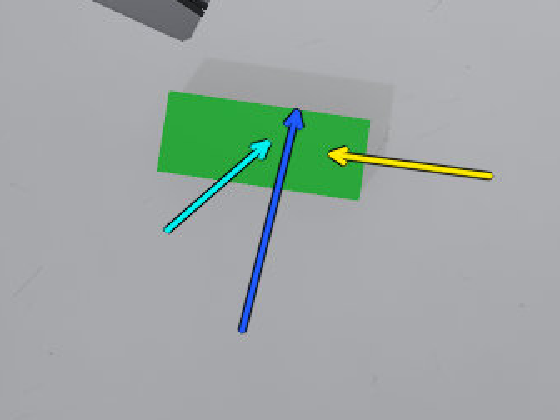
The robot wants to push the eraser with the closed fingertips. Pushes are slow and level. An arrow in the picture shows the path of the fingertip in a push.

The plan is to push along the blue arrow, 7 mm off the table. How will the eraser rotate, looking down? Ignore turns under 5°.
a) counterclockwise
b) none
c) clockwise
a
